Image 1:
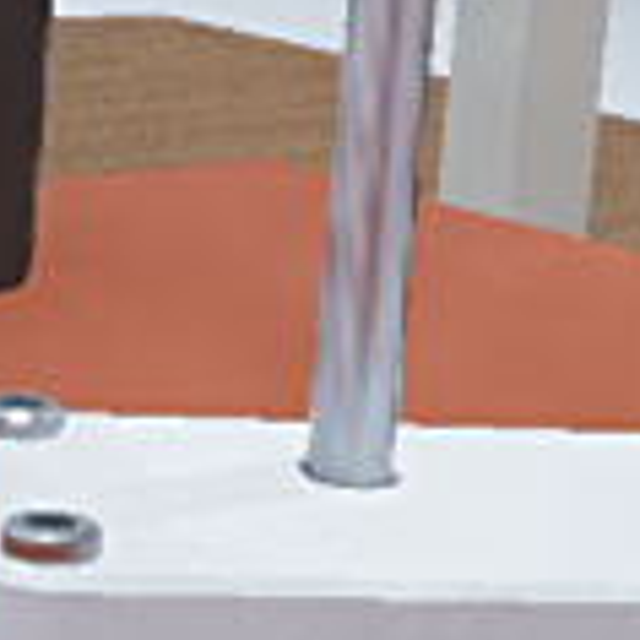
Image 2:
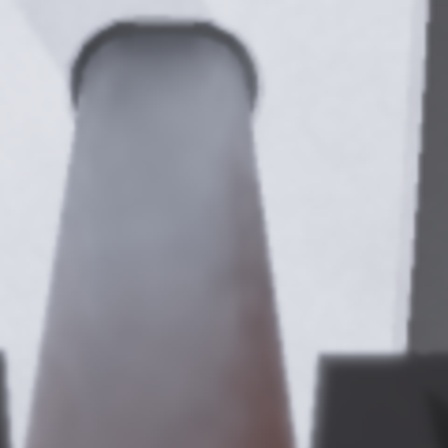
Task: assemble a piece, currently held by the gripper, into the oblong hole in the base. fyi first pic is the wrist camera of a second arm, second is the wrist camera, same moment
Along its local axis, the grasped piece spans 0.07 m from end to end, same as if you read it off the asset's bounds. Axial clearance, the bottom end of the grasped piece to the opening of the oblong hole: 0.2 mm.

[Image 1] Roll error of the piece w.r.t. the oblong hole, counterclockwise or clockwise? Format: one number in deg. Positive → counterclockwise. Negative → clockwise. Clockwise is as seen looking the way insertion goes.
0
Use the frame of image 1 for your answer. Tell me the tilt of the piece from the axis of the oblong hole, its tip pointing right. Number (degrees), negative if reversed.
0
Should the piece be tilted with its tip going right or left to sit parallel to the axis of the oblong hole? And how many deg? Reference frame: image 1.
0 degrees
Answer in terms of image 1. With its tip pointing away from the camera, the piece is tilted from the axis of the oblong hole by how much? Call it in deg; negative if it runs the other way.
0
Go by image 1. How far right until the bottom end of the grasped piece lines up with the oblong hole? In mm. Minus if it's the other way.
0.0
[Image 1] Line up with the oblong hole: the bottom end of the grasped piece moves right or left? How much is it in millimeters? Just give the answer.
0.0 mm
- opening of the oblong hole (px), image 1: (348, 469)
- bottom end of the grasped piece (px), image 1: (348, 467)
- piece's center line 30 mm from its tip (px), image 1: (384, 80)
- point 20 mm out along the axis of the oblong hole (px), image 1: (372, 213)
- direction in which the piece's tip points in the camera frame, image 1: [-0.11, 0.97, 0.20]
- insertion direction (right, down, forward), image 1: [-0.11, 0.97, 0.20]
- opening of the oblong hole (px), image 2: (163, 89)
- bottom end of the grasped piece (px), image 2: (163, 89)
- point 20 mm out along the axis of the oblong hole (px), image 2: (162, 241)
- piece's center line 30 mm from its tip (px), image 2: (161, 354)
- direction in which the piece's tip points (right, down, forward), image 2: [0.01, -0.28, 0.96]
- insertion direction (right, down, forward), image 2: [0.01, -0.28, 0.96]
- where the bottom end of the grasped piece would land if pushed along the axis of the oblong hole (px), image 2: (163, 89)
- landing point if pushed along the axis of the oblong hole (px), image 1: (348, 469)
